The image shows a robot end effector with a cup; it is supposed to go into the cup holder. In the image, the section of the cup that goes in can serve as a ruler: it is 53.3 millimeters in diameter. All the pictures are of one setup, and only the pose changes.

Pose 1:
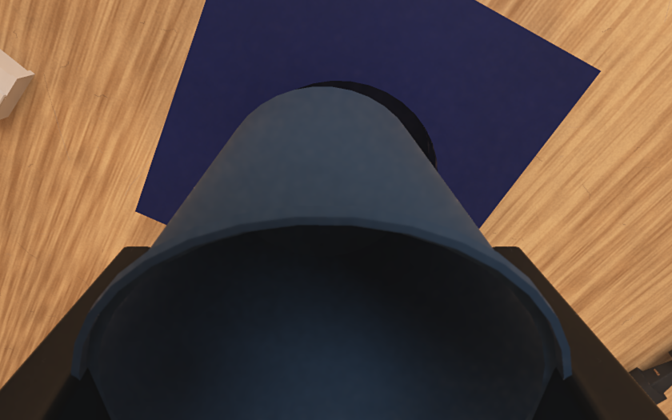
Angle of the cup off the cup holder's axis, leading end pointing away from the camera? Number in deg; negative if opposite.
-5.4
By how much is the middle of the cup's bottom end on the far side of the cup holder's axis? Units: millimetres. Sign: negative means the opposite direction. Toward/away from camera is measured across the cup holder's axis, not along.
-6
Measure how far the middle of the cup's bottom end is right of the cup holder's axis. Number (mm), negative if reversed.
-5
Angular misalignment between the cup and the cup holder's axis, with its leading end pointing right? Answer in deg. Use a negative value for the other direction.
-4.3

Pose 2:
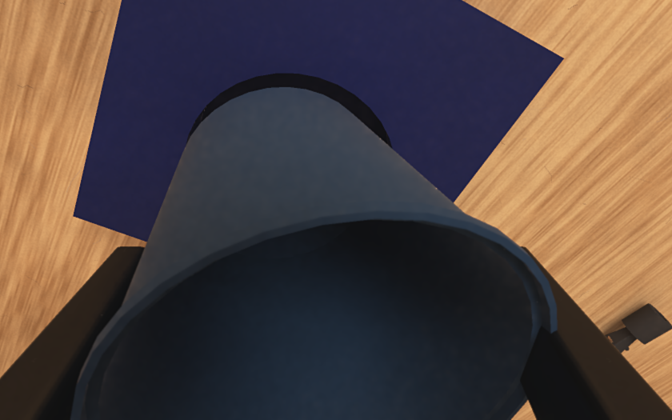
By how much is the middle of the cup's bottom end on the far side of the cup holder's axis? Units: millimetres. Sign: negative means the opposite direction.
-3
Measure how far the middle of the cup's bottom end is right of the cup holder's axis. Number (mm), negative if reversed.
-2
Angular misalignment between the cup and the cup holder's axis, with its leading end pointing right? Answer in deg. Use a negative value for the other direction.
-11.8

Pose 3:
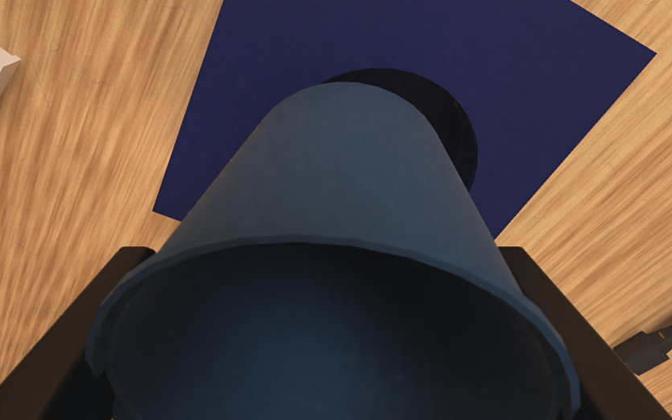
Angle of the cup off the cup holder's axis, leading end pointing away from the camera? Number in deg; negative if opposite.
-1.6
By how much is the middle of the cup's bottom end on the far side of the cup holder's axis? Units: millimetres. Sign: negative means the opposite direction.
-5
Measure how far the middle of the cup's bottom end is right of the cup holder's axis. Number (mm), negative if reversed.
-8
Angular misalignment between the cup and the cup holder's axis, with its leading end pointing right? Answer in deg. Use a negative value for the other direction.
5.9

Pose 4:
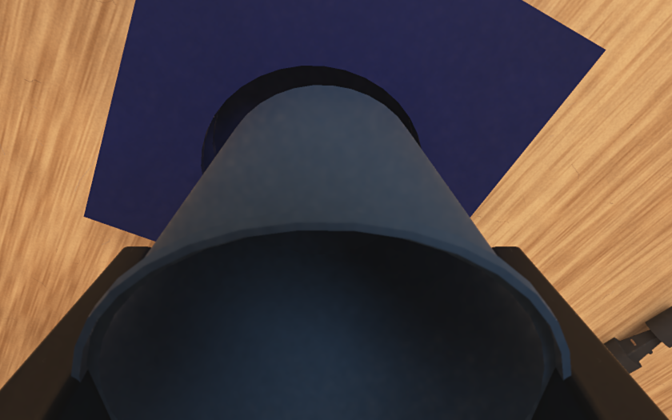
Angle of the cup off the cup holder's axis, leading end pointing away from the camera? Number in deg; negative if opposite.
-0.5
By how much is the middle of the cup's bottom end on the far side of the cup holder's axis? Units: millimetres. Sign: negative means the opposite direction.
0
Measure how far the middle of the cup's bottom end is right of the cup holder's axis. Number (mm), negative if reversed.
3
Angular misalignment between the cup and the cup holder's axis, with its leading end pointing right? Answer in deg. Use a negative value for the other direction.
-0.1

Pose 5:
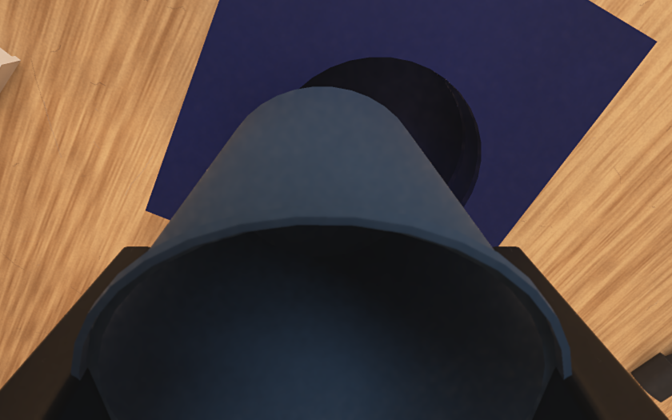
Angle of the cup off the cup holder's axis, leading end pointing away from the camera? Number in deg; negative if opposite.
-5.7
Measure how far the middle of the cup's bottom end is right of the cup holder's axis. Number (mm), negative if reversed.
-15
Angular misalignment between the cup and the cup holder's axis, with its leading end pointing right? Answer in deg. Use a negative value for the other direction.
1.1

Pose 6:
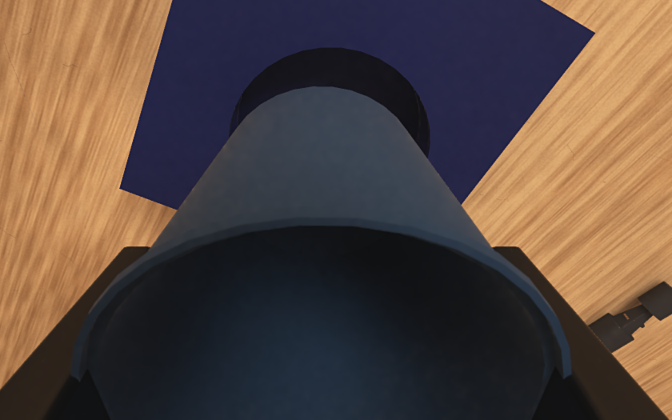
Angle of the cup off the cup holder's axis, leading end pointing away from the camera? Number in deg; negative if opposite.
0.0
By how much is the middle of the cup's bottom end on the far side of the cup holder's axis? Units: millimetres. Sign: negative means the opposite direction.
1
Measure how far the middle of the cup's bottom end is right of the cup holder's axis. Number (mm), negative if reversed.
-3
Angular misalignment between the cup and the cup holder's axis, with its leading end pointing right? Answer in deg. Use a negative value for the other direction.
-0.2
